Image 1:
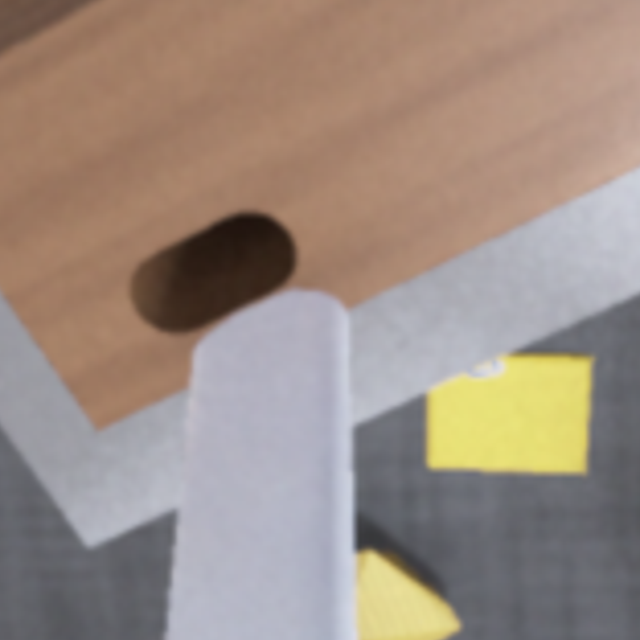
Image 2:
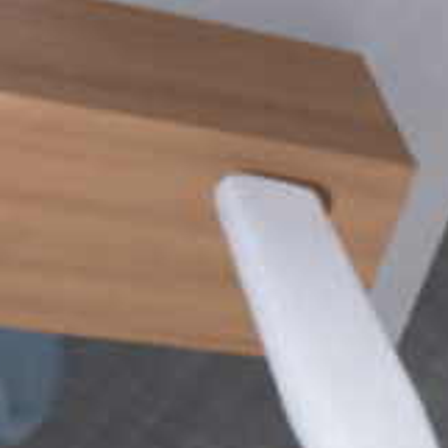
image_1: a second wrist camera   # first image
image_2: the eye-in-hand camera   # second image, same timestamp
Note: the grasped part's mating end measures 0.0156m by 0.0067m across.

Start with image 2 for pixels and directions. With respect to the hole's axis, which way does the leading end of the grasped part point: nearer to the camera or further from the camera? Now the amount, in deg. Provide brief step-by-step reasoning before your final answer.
If it were straight, the grasped part would be seen about 34° from end-on
It's seen about 27° from end-on
Its tail end leans 34 - 27 = 7° nearer to the camera, so its leading end points further from the camera
Final answer: 7 deg further

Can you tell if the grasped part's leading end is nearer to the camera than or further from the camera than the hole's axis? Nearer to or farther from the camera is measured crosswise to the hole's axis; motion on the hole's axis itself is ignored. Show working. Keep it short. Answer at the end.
Image 2: leading end at x=262, y=191, hole at x=276, y=201
Image 1: leading end at x=271, y=318, hole at x=212, y=273
Let g be the gap along the axis, d the offset away from image 2's camera, and s the offset to the right in image 2
s ≈ -1.4 mm
In image 2 it looks -2.1 mm out along the axis: 0.56 g + 0.83 d + 0.01 s = -2.1
In image 1 it looks 6.7 mm across the axis (right is positive): -0.98 d - 0.2 s = 6.7
Solving: g = 6.0 mm, d = -6.6 mm
Final answer: Nearer

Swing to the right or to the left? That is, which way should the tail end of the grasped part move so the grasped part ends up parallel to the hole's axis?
Left
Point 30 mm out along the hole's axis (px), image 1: x=166, y=420
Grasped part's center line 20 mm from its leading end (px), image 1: x=266, y=438
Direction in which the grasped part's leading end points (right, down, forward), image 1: [0.05, -0.56, 0.83]
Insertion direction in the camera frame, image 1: [0.13, -0.47, 0.87]
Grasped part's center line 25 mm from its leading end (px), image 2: x=297, y=272
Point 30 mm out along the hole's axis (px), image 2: x=314, y=323
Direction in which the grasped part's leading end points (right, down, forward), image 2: [-0.28, -0.38, 0.88]
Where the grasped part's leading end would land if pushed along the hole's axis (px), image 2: x=256, y=170
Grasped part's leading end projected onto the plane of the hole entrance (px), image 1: x=277, y=292

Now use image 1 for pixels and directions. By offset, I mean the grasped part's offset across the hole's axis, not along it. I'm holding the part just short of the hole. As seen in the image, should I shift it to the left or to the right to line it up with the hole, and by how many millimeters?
To the left, 6.7 mm
